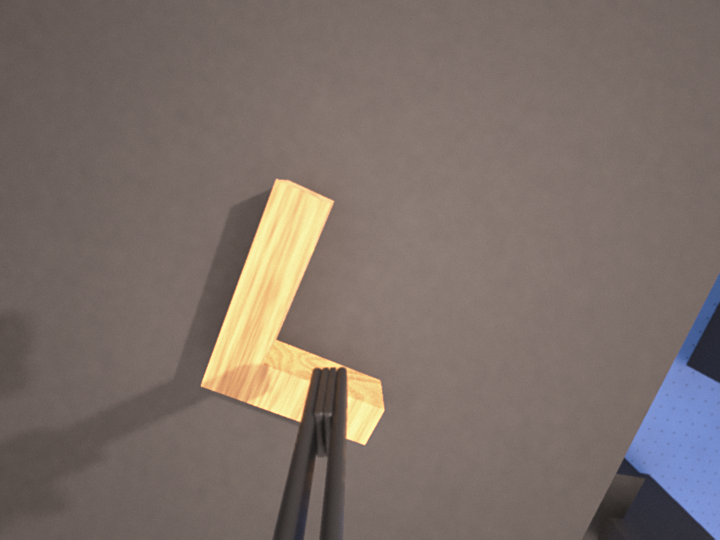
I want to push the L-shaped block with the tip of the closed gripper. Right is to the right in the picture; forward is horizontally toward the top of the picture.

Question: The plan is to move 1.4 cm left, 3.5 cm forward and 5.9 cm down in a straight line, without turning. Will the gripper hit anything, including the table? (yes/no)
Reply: yes
